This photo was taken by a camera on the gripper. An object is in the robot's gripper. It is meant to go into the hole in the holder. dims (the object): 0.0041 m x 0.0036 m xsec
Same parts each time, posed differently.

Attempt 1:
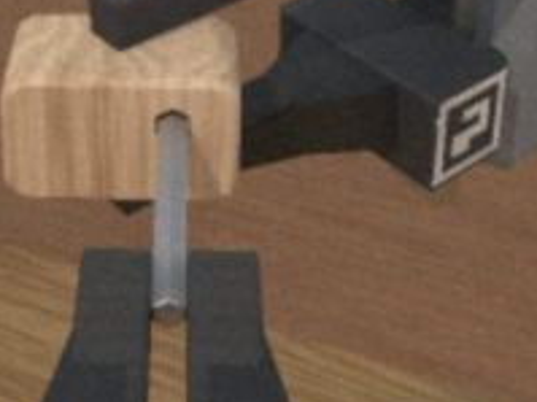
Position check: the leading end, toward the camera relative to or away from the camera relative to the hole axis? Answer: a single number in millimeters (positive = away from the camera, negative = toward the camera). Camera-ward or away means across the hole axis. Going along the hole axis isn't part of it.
0.0

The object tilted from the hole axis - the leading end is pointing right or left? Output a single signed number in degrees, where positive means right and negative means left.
0

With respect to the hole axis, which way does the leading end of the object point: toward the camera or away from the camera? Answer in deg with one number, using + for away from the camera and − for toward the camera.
0

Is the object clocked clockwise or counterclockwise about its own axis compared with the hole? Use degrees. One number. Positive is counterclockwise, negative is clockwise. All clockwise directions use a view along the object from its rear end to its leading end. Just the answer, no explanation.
0

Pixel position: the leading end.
[172, 127]

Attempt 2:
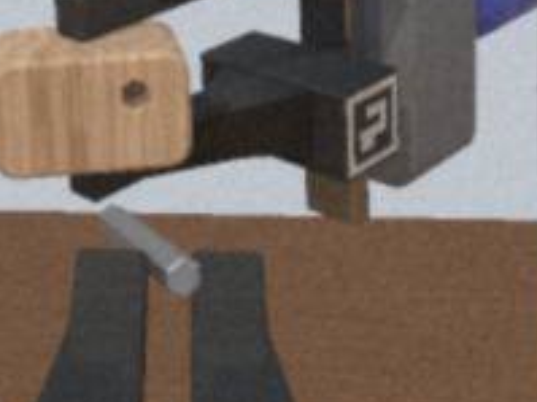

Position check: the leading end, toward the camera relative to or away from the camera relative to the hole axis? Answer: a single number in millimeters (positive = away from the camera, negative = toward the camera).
3.9

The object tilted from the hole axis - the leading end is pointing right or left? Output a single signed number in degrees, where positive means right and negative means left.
-12

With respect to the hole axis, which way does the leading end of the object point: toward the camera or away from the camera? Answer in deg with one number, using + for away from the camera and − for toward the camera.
13

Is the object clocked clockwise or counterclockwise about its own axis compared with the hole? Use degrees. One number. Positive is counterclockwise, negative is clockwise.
2

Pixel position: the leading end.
[112, 219]

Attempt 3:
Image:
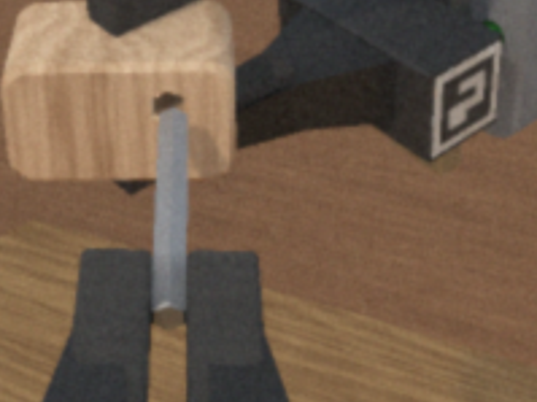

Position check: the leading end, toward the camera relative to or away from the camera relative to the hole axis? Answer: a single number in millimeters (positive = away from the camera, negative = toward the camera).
-1.7

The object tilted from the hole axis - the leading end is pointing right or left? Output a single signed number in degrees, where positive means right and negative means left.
0

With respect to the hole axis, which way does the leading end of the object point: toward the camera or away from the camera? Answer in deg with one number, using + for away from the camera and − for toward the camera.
-2

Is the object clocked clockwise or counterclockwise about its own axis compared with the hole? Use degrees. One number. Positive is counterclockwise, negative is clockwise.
-2

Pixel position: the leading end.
[173, 119]

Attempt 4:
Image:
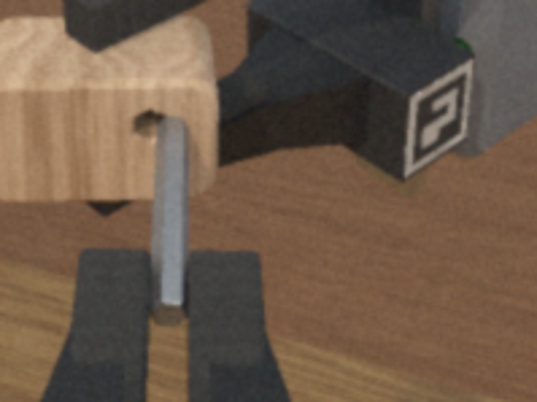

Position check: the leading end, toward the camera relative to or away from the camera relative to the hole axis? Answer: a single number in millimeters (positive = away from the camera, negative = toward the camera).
0.1

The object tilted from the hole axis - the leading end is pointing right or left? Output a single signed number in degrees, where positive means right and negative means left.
3

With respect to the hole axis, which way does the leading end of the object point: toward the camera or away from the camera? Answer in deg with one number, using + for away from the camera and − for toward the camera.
0

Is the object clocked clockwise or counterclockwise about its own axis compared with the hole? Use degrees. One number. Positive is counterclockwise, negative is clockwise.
20

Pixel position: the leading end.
[172, 127]
